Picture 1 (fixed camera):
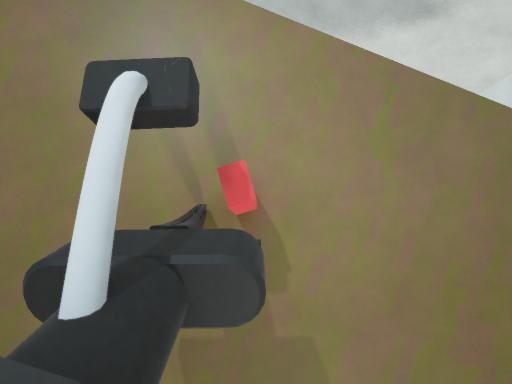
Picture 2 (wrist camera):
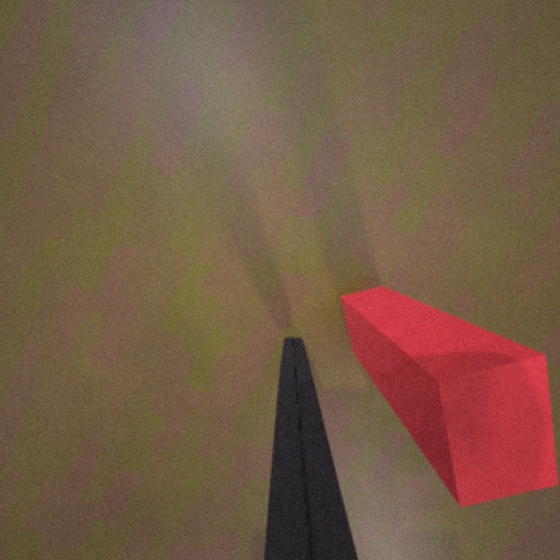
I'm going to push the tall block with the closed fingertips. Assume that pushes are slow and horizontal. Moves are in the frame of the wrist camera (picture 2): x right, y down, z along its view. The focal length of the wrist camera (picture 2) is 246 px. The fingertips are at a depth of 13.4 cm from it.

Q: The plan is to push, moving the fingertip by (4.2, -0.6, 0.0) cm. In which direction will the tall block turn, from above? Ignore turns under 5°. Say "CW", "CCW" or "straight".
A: CCW
